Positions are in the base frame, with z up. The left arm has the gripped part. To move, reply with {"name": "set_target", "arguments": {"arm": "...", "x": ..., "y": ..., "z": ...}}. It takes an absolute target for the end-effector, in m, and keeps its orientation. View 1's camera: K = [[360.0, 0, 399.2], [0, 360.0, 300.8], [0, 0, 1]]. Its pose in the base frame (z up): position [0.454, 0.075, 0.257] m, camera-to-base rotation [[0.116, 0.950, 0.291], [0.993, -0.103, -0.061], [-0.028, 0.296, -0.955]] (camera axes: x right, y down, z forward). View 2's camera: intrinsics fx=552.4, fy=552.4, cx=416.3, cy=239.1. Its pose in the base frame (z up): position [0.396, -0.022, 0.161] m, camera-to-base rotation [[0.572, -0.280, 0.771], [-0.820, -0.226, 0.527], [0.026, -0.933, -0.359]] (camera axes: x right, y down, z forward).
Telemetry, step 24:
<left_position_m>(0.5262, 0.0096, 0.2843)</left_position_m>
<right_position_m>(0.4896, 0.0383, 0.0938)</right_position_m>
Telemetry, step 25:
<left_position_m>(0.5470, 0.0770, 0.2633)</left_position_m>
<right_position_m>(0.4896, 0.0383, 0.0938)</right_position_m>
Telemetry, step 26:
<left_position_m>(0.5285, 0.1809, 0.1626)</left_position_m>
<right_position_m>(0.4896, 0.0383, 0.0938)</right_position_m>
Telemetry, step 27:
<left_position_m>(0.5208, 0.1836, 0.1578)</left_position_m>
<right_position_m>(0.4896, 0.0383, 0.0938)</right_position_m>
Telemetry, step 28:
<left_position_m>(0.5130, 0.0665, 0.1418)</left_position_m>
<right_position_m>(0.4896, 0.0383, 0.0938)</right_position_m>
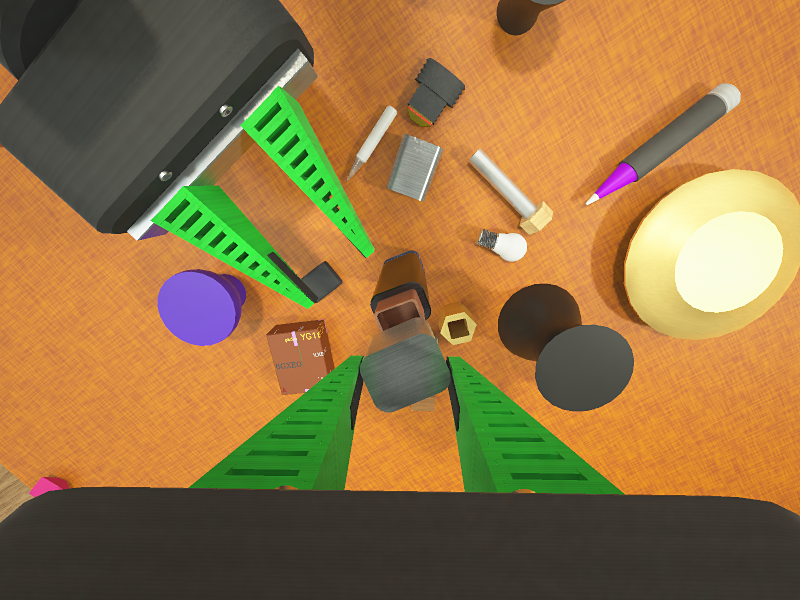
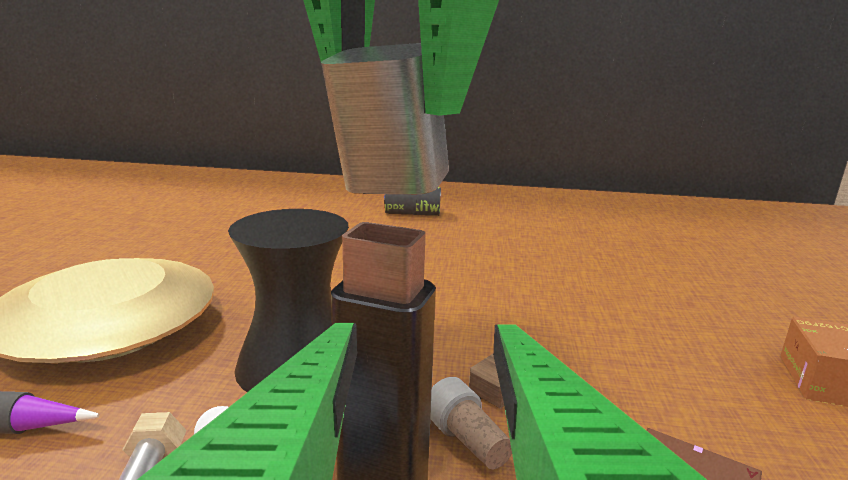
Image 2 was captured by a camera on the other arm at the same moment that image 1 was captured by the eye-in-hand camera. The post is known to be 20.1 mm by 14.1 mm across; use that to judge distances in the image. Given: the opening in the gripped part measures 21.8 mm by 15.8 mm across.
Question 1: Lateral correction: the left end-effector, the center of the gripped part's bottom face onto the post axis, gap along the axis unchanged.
{"name": "set_target", "arguments": {"arm": "left", "x": 0.5053, "y": 0.0651, "z": 0.1418}}
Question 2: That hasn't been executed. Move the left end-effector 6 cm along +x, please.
{"name": "set_target", "arguments": {"arm": "left", "x": 0.5730, "y": 0.0665, "z": 0.1418}}
